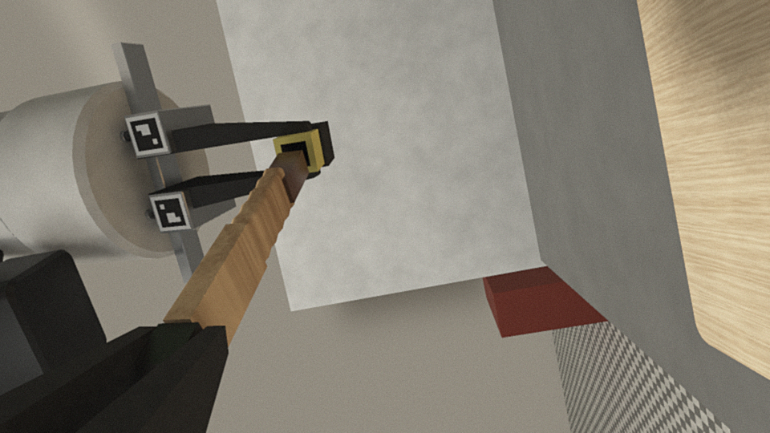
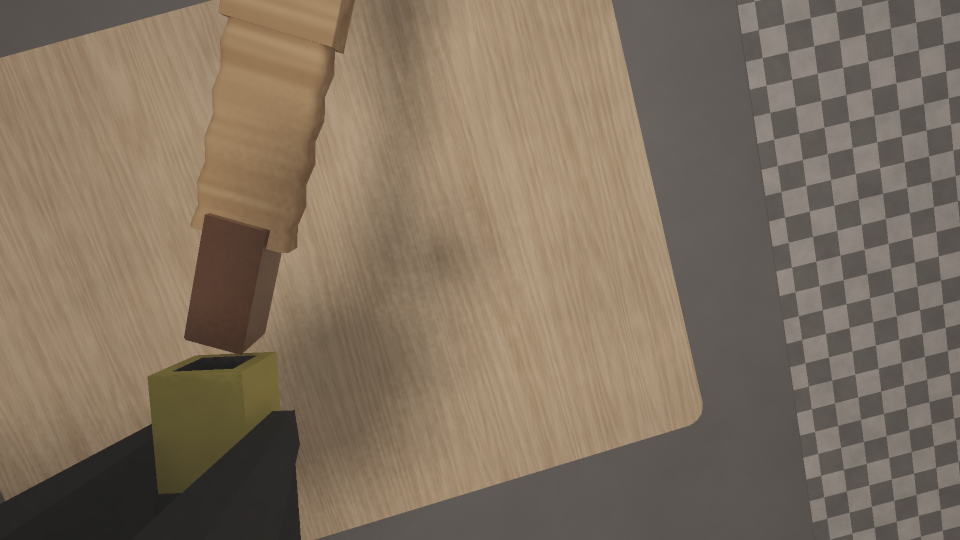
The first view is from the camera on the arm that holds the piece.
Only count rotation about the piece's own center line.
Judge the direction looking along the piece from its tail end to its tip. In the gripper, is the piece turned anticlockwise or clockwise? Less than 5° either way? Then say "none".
anticlockwise
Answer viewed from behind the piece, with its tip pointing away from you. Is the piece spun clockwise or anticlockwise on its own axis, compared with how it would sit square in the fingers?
anticlockwise
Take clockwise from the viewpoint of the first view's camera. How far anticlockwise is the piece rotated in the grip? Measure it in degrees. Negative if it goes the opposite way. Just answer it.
10
